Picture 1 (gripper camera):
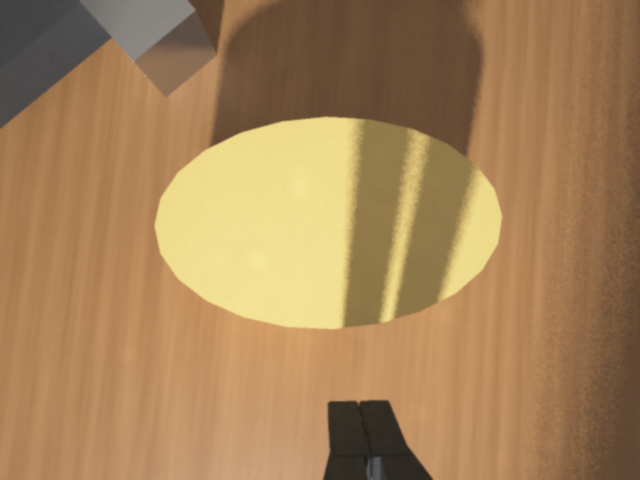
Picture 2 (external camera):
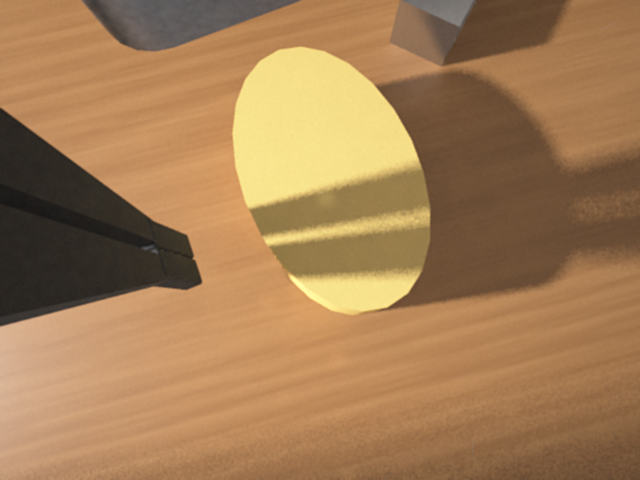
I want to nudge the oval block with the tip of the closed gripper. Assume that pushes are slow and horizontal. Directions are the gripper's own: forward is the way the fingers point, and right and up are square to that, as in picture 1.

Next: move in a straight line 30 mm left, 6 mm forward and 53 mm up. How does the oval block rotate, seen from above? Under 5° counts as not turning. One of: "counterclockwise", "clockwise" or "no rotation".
clockwise

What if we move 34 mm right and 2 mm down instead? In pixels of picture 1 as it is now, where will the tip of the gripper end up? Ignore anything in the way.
(452, 415)

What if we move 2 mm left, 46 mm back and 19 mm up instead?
(371, 430)

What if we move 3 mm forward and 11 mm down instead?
(357, 434)

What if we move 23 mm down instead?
(359, 473)
